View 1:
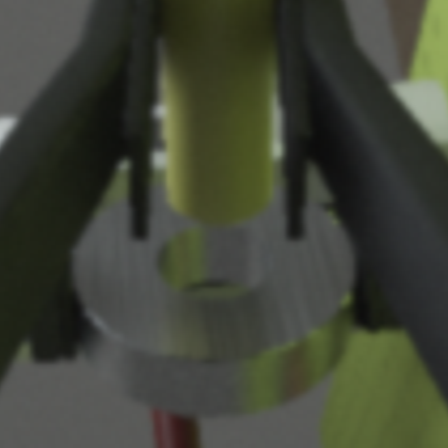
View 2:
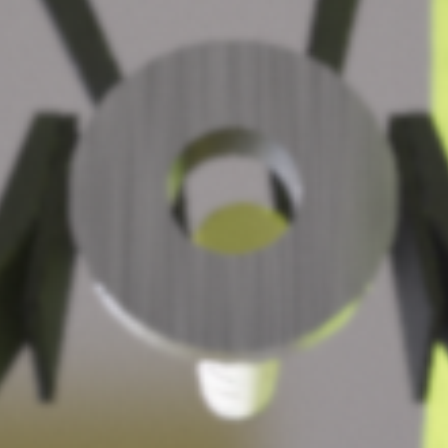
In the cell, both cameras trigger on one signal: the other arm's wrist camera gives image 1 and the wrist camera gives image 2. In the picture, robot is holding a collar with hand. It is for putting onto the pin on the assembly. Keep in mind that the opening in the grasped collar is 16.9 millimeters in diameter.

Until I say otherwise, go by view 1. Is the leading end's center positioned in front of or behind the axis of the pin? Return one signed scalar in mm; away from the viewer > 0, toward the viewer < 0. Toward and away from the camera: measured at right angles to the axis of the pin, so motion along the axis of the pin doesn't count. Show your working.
View 1: leading end at (213, 260), pin at (220, 198)
View 2: leading end at (233, 214), pin at (243, 249)
Let g be the gap along the axis, d the offset away from view 1's camera, and s the offset to the right in view 1
s ≈ -1.2 mm
In view 1 it looks 9.2 mm out along the axis: 0.79 g - 0.62 d = 9.2
In view 2 it looks 4.7 mm out along the axis: 0.24 g - 0.96 d + 0.14 s = 4.7
Solving: g = 9.5 mm, d = -2.7 mm
So: -2.7
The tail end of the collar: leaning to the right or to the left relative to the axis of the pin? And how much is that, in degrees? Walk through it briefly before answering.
Leading end at (213, 260)
10 mm back along its center line: (214, 309)
If it were straight, that would be at (214, 309)
The difference has a component of 0.0 px to the left
At about 6.64 px/mm, that's 0.0 / 6.64 = 0.0 mm
Its tail end leans asin(0.0 / 10) = 0° that way
So: 0 degrees
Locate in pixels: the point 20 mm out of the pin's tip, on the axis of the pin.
(222, 299)
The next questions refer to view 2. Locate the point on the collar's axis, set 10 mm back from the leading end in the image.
(233, 193)
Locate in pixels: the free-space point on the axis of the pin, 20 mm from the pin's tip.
(244, 211)
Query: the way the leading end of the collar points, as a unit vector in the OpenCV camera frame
[-0.02, 0.35, 0.94]
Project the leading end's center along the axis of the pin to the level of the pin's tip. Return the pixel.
(233, 233)
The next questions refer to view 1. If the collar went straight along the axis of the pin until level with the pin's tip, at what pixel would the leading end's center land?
(212, 209)
